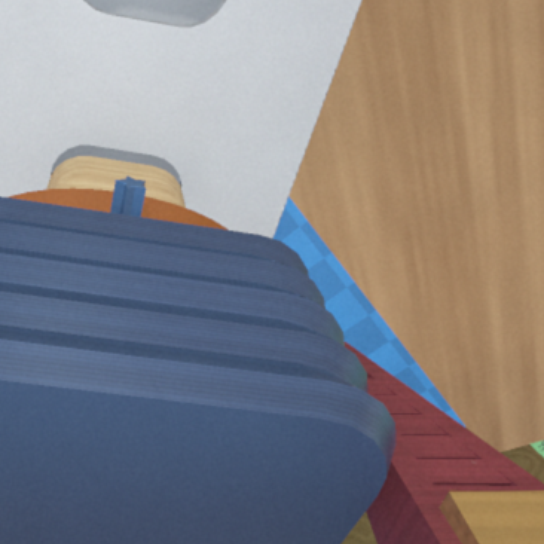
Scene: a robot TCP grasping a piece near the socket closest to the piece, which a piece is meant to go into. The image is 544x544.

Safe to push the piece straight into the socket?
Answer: Yes. It's lined up and straight, so guide it straight in.
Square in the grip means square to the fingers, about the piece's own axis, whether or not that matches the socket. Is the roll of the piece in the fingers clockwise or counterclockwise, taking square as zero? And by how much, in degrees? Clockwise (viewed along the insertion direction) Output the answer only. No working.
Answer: Clockwise, 10.0°
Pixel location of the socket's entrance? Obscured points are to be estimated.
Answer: [116, 185]
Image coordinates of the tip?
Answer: [115, 194]
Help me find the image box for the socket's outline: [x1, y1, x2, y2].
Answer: [50, 145, 181, 223]
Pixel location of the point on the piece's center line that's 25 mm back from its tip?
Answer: [114, 247]
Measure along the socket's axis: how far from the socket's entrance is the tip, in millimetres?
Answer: 5.1 mm
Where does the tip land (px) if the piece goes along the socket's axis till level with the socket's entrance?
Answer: [116, 185]
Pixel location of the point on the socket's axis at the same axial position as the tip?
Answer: [115, 194]
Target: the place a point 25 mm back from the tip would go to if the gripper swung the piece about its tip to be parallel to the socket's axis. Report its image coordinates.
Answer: [113, 247]
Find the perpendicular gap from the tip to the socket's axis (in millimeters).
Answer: 0.0 mm
